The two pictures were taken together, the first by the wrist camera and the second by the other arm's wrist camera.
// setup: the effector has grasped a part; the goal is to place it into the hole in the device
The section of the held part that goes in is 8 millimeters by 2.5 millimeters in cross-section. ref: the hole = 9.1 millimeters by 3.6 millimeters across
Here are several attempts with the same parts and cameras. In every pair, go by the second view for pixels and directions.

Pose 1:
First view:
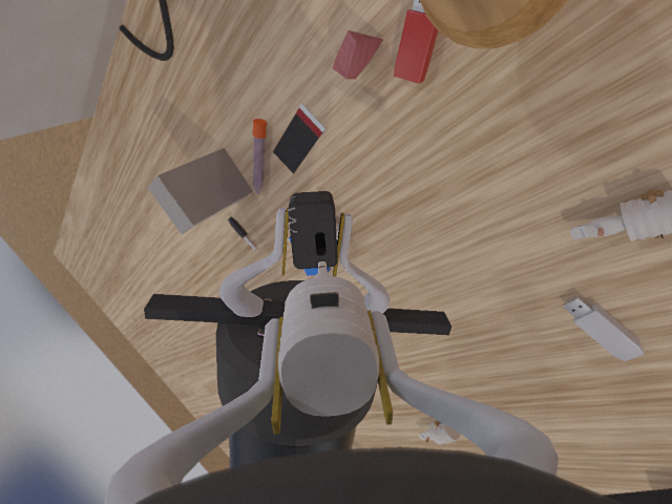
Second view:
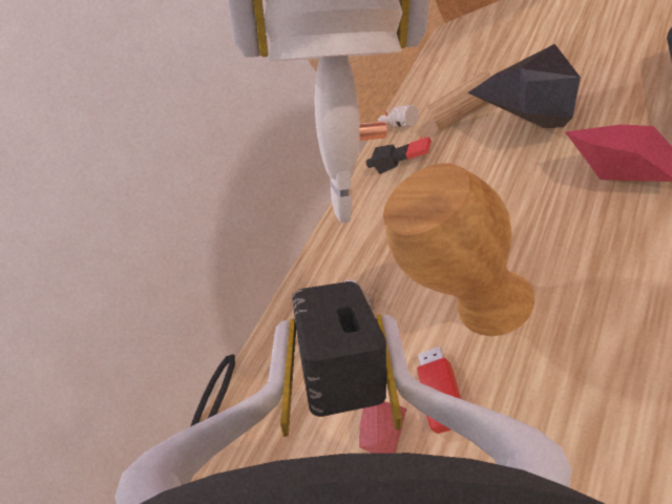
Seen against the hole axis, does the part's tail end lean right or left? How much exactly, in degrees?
0.0°
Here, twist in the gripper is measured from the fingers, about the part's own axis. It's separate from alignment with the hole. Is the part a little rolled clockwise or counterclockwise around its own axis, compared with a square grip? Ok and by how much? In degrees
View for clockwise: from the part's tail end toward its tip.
0.0°
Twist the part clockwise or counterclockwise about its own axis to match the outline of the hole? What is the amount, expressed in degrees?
0.0°
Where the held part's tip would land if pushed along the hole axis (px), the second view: (348, 318)
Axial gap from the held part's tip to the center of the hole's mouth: 23 mm

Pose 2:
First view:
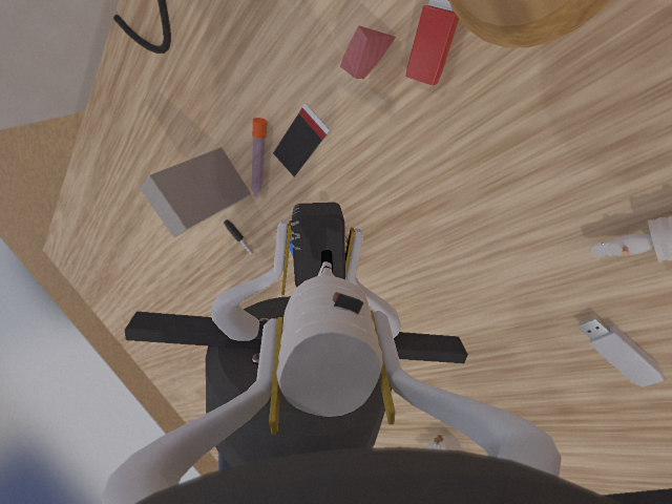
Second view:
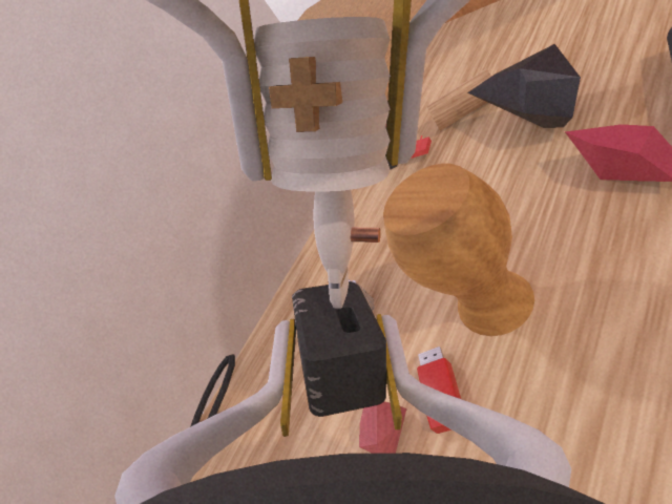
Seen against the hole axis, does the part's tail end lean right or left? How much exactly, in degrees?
0.0°
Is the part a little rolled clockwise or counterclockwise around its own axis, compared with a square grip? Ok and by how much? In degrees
Clockwise, 25.3°
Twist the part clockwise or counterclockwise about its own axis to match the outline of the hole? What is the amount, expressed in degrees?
Counterclockwise, 23.7°
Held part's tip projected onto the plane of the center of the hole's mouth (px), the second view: (341, 320)
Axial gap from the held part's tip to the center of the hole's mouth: 5 mm
